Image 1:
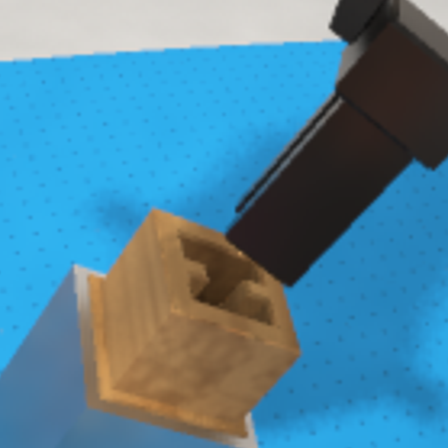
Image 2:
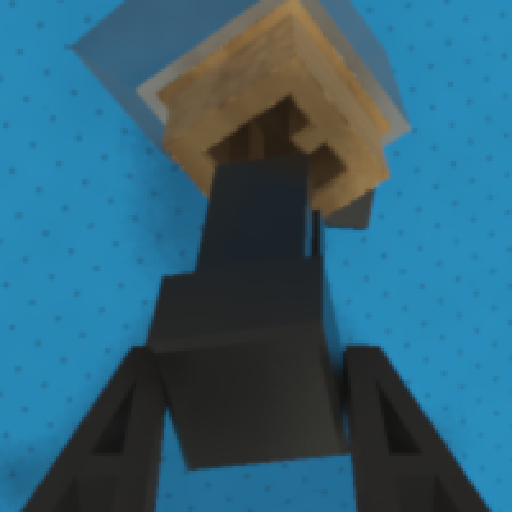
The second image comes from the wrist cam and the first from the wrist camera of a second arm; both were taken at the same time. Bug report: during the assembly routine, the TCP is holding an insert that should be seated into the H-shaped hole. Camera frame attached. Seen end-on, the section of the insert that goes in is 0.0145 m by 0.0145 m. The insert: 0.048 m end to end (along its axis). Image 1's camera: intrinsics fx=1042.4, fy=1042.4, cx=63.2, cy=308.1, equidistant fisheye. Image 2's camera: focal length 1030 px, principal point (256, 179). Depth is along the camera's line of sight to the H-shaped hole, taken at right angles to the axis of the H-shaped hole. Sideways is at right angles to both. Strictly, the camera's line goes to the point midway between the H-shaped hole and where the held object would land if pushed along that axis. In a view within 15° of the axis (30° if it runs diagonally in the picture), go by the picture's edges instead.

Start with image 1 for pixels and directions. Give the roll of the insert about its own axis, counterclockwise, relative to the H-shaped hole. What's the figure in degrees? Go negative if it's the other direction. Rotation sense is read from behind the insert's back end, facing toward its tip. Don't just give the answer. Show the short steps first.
Across its tip, its midline runs from (232, 224) to (288, 268)
Matched to the H-shaped hole, that would run from (232, 233) to (287, 259)
So it's rolled about 25° clockwise
Final answer: -25
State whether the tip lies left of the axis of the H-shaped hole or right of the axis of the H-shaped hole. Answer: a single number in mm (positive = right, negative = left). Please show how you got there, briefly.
Tip at (260, 246), H-shaped hole at (227, 278)
Gap along the axis ≈ 8.2 mm
Pushed straight in, it lands at (235, 278)
Its miss has a component of 6.0 px right
Scale that way ≈ 5.63 px/mm
Offset = 6.0 / 5.63 = 1.1 mm
Final answer: 1.1
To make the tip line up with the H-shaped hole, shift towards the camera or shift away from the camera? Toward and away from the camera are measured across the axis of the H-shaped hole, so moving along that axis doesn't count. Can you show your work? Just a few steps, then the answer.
Image 1: tip at (260, 246), H-shaped hole at (227, 278)
Image 2: tip at (271, 195), H-shaped hole at (276, 162)
Let g be the gap along the axis, d the offset away from image 1's camera, and s the offset to the right in image 1
s ≈ 1.1 mm
In image 1 it looks 7.9 mm out along the axis: 0.85 g + 0.52 d = 7.9
In image 2 it looks 5.1 mm out along the axis: 0.44 g + 0.9 d - 0.01 s = 5.1
Solving: g = 8.3 mm, d = 1.6 mm
Final answer: Towards
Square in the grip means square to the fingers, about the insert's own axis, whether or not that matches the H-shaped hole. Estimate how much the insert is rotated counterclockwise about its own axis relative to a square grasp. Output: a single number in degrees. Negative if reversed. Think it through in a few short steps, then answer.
Across its tip, its midline runs from (232, 224) to (288, 268)
Square in the fingers, that would run from (234, 222) to (286, 271)
So it's rolled about 12° counterclockwise
Final answer: 12
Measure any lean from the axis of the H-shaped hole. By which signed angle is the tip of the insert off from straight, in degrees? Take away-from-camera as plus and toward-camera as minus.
-3°
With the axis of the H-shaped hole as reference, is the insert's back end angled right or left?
Right
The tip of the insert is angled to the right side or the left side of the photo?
It is angled to the left side.
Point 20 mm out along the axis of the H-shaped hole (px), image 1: (290, 198)
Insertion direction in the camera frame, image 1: [-0.44, 0.65, 0.62]
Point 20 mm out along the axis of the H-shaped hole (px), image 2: (279, 222)
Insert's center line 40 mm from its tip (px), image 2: (254, 360)
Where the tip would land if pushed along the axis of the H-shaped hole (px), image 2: (270, 172)
